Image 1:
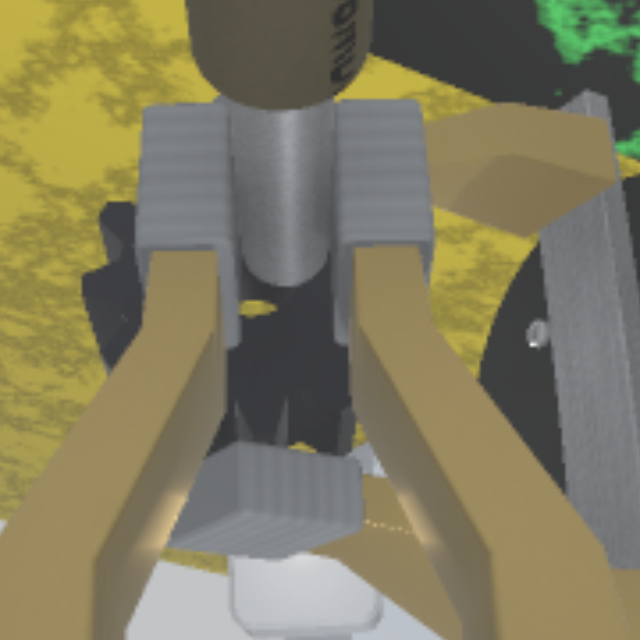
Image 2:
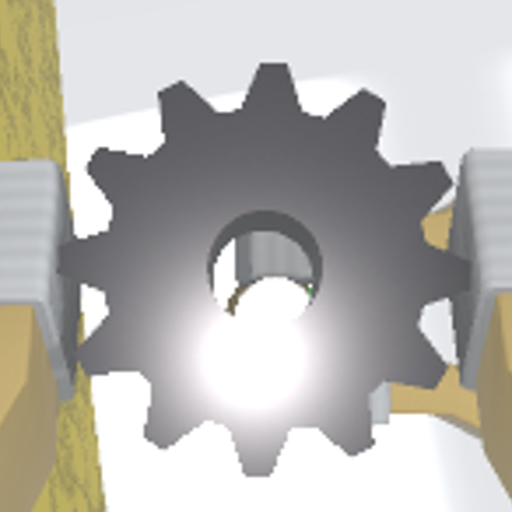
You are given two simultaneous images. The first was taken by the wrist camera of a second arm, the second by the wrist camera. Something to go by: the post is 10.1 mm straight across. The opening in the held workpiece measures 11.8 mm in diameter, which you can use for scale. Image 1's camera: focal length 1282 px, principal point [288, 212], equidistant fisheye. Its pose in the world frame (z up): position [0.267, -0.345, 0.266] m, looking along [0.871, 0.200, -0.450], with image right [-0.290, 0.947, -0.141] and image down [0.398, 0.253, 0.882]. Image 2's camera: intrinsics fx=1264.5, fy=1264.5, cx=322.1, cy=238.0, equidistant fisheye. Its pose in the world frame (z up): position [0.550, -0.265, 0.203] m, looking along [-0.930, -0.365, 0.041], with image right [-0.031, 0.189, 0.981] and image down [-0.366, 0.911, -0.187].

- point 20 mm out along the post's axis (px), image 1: [286, 314]
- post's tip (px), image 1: [285, 247]
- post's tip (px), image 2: [275, 317]
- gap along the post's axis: 0.97 cm
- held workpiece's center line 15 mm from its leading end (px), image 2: [264, 271]
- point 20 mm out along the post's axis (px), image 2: [276, 315]
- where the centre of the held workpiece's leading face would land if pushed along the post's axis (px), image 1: [248, 237]
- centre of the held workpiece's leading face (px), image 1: [250, 272]

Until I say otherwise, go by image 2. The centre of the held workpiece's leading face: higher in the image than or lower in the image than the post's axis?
higher

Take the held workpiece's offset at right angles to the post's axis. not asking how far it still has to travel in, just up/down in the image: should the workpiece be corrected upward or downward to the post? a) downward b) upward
a
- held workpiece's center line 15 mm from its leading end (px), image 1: [252, 321]
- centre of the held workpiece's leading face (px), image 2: [263, 280]

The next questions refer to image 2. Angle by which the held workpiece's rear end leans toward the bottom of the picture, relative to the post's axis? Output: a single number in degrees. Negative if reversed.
-1

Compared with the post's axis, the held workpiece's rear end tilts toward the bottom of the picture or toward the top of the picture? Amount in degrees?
1° up
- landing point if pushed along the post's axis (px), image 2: [263, 283]

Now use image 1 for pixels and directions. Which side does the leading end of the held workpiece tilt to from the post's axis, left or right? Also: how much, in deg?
1° right
